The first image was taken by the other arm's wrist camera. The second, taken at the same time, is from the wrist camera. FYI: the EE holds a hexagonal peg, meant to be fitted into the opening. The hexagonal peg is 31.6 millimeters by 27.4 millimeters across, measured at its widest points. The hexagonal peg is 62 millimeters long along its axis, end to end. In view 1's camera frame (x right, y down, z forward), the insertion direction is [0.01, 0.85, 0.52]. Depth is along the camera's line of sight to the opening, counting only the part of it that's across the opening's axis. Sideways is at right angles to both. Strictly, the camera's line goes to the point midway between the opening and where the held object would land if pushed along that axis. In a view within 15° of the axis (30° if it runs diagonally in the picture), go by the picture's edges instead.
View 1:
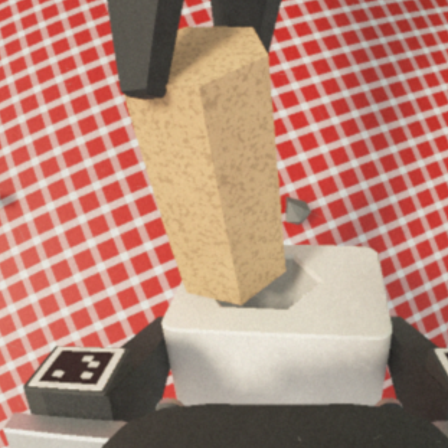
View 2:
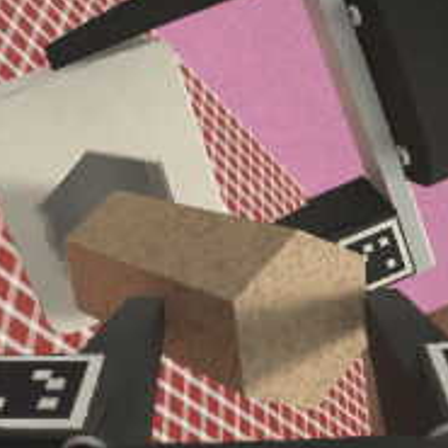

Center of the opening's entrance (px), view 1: (260, 278)
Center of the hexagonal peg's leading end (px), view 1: (231, 260)
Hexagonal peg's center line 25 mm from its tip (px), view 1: (217, 192)
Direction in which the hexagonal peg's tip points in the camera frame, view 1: [0.06, 0.62, 0.79]
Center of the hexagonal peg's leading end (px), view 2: (125, 258)
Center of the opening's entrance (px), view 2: (110, 219)
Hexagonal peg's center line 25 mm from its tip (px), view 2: (184, 280)
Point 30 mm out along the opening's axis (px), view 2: (129, 260)
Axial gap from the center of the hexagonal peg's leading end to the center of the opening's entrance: 5.4 mm
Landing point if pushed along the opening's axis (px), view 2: (122, 251)
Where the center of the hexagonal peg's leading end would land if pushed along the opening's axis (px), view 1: (232, 277)
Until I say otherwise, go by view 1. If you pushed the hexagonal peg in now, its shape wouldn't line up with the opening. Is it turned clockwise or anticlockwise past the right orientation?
It's turned clockwise past it.
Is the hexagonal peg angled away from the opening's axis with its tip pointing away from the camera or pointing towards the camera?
Away
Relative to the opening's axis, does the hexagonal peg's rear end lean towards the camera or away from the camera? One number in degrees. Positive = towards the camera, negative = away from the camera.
20
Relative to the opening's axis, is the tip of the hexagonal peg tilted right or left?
Right
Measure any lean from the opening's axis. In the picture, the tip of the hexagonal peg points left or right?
right
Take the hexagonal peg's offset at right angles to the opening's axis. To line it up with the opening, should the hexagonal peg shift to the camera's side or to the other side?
the camera's side
